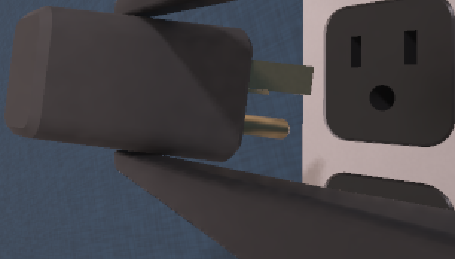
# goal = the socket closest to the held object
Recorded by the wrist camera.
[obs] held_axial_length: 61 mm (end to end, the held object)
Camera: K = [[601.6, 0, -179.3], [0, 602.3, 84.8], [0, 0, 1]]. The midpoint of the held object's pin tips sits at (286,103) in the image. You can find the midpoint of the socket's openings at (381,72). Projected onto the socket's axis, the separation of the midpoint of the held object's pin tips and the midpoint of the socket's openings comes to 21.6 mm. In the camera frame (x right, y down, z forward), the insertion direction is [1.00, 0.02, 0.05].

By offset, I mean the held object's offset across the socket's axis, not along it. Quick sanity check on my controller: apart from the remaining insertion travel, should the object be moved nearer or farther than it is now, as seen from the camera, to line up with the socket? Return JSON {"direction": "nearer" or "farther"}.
{"direction": "nearer"}
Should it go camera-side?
Yes.
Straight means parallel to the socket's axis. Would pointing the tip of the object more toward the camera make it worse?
Yes
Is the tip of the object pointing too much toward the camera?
Yes
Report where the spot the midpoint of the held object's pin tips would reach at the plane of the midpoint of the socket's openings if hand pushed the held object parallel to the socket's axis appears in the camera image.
(376,105)
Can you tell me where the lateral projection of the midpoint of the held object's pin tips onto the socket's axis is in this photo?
(291,70)
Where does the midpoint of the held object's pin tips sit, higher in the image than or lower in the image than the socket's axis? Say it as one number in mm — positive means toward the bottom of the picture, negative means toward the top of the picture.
+7.7
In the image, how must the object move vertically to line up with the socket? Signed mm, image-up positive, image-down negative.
+7.7 mm
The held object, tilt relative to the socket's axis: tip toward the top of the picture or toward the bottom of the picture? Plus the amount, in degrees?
Down, 6°
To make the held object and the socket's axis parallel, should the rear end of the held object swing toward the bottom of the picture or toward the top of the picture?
Down
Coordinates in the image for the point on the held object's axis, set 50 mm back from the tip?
(67,77)
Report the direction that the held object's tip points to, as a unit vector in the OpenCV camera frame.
[0.99, 0.12, -0.03]
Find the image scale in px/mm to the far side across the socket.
4.3
